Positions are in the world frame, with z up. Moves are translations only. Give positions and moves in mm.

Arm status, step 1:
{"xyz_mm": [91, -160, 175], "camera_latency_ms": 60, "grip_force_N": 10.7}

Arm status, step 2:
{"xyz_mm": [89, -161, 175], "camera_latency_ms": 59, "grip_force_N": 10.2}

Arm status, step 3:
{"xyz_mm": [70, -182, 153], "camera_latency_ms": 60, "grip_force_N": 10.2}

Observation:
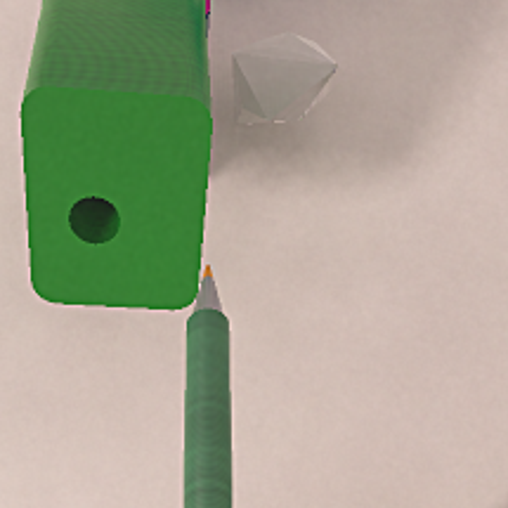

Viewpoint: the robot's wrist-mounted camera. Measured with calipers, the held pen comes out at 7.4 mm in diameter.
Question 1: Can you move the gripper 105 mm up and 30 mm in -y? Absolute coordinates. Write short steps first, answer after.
Now at [70, -182, 153]
Move by [0, -30, 105]
x: 70 + 0 = 70
y: -182 - 30 = -212
z: 153 + 105 = 258
Answer: [70, -212, 258]
